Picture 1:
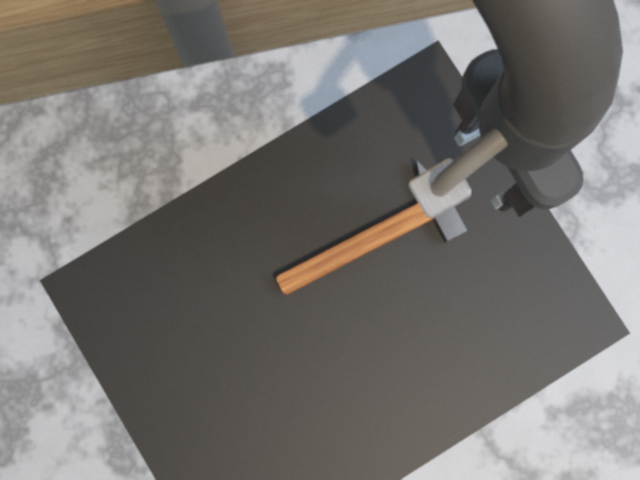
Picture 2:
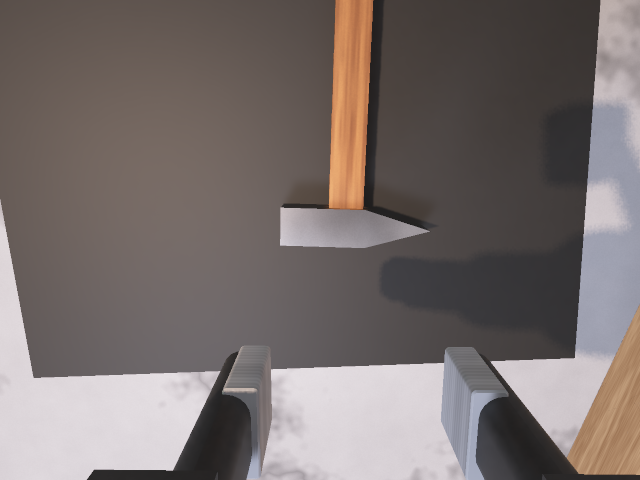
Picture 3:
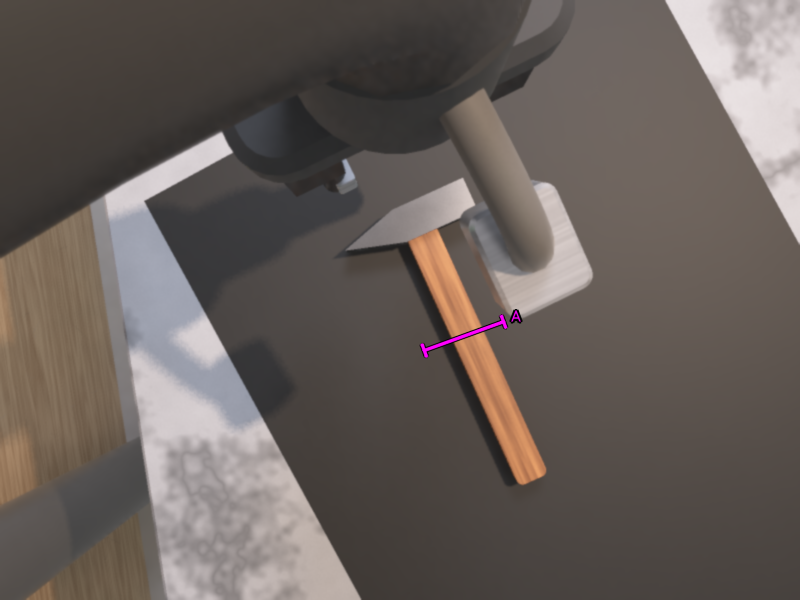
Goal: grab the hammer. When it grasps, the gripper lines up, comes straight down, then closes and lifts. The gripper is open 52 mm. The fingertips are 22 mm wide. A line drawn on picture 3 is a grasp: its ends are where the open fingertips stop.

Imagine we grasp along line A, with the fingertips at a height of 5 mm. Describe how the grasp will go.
It's held firmly, and lifts cleanly.
